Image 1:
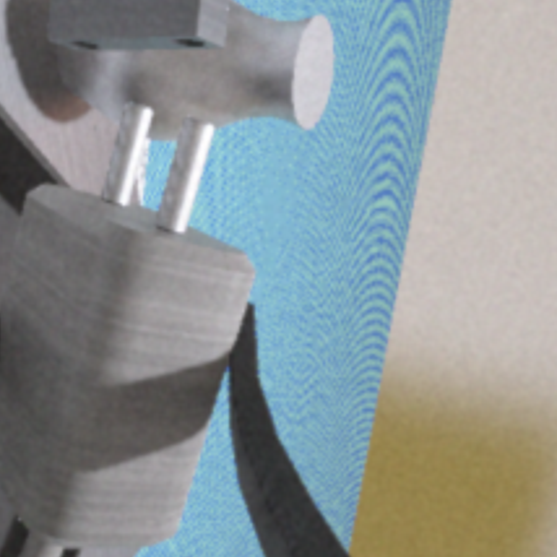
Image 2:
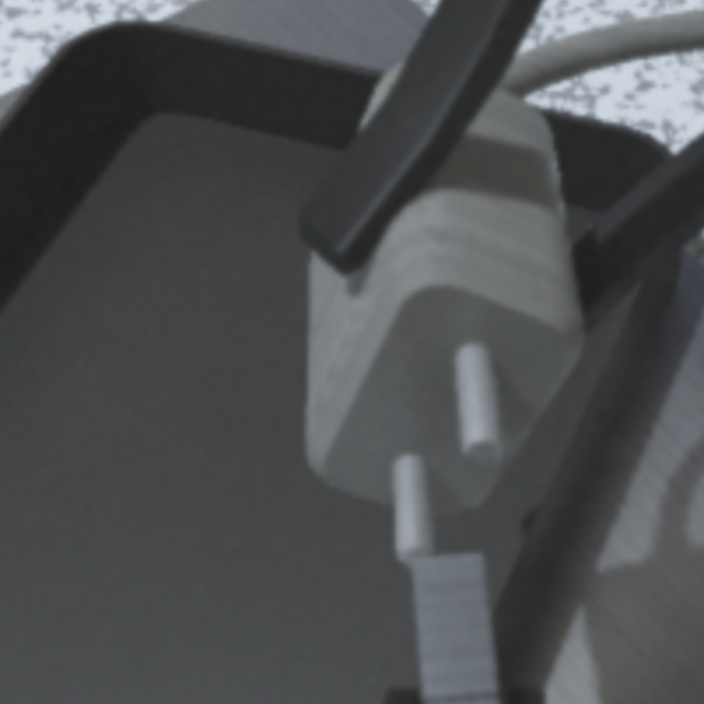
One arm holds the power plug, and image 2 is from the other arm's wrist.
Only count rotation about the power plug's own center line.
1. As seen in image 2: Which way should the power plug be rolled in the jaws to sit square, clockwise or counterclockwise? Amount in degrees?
Clockwise, 30.8°
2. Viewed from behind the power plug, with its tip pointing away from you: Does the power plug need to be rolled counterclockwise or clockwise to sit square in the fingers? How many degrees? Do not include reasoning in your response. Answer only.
Counterclockwise, 30.8°
